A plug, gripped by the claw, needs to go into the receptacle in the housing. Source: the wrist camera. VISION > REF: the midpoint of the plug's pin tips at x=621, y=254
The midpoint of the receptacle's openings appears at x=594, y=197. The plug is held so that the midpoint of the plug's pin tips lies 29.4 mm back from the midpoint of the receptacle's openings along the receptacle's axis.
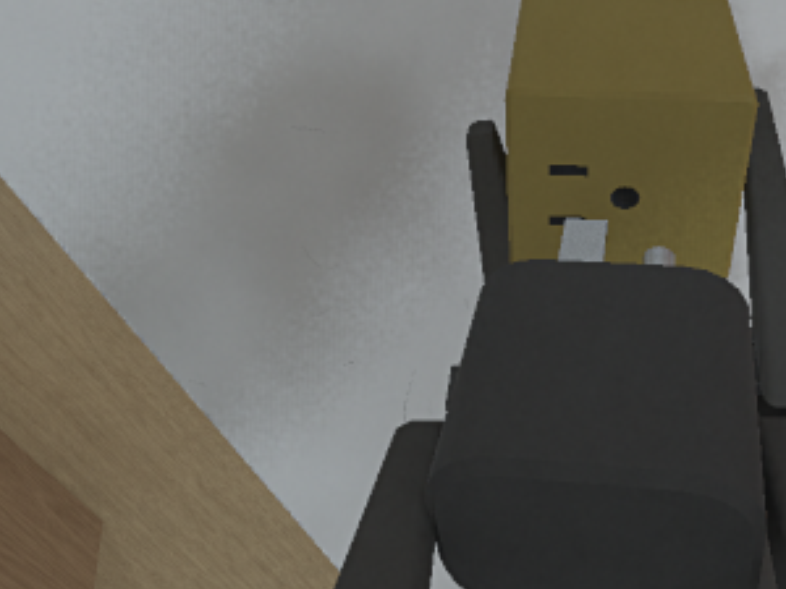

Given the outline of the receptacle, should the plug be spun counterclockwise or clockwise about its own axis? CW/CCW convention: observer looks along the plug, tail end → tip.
clockwise

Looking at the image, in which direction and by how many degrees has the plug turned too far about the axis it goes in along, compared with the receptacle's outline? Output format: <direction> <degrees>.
counterclockwise 4

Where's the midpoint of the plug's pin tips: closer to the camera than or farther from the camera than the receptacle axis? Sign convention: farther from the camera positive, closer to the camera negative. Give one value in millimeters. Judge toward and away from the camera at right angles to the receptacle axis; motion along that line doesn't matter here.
-13.5

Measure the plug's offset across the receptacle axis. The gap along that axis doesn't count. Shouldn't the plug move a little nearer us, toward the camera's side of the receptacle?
No

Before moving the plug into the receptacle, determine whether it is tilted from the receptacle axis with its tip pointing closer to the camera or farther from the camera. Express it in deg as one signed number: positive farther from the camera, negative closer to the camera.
0

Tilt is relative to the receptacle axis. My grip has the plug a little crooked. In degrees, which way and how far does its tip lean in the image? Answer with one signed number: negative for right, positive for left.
-5°

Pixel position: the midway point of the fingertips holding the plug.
x=599, y=429

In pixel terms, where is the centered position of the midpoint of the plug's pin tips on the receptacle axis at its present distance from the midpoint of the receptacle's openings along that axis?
x=594, y=314

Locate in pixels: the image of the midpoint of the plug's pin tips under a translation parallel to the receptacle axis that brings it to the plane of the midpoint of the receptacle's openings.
x=617, y=140
